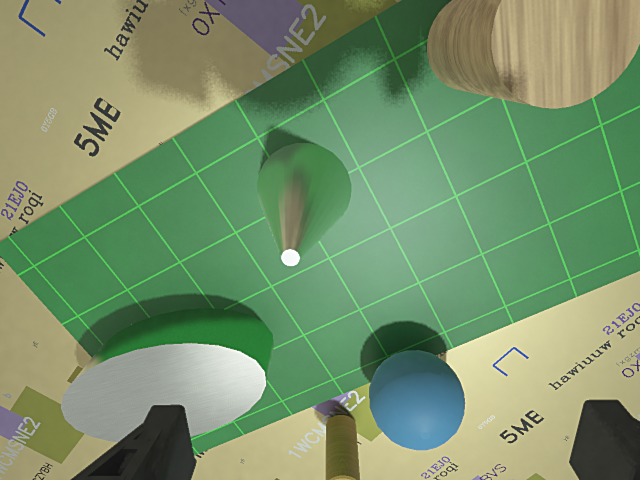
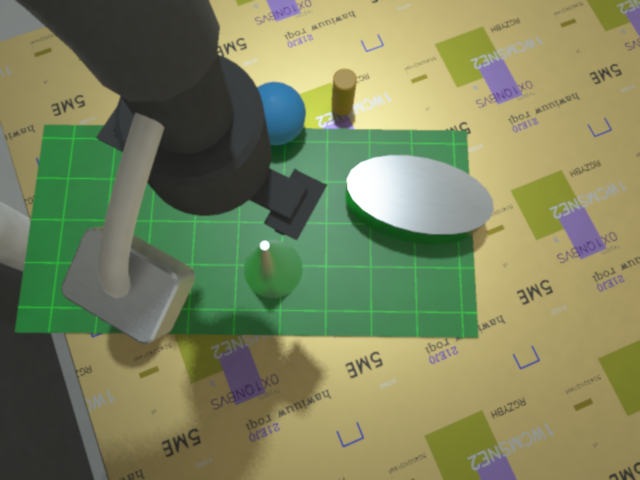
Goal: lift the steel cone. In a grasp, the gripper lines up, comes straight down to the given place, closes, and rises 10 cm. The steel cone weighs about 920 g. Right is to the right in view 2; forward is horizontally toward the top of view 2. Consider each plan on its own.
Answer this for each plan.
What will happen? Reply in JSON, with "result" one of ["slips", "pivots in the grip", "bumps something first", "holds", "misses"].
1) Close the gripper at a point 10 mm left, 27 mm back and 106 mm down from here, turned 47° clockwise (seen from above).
{"result": "misses"}
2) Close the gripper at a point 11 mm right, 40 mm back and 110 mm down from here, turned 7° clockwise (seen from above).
{"result": "misses"}
